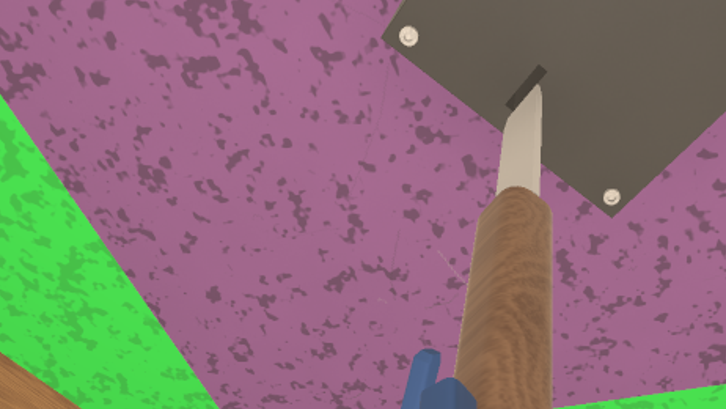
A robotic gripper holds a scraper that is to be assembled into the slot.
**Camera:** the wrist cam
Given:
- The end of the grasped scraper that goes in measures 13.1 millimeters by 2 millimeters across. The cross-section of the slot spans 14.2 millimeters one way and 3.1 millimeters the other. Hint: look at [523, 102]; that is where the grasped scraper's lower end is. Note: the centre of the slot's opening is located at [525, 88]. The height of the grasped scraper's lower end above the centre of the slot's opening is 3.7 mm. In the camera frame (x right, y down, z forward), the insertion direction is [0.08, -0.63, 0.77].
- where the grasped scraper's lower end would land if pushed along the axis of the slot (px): [523, 97]
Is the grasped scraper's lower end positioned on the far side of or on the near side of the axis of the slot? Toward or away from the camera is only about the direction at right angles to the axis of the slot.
far side
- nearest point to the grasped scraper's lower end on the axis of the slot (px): [525, 93]
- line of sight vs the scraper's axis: 22°
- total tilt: 0°
